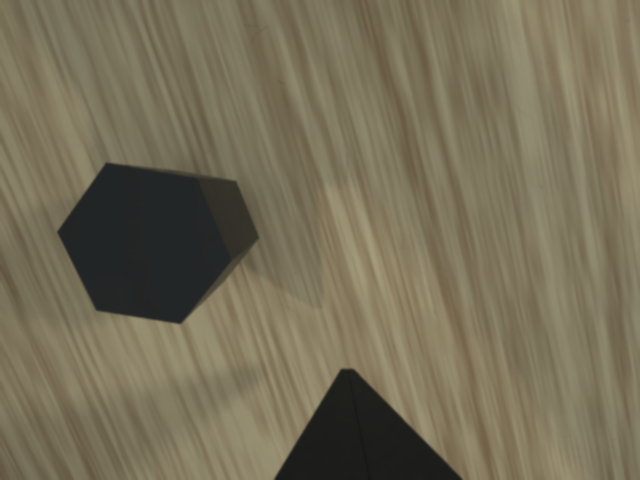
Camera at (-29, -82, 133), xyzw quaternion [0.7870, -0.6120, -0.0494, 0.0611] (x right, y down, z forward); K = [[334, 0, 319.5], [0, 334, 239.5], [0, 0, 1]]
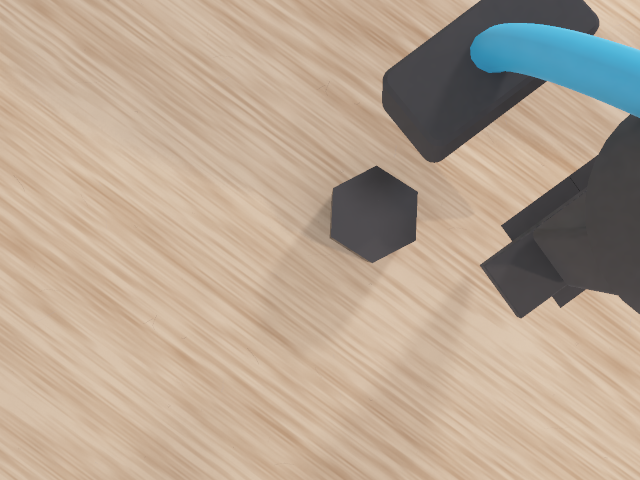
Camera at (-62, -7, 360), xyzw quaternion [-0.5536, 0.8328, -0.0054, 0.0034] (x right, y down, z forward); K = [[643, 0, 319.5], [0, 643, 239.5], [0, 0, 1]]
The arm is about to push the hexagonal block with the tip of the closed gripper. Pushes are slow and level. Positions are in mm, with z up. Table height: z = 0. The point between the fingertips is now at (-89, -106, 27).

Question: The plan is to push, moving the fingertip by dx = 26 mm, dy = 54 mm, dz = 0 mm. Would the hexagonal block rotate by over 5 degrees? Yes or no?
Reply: No
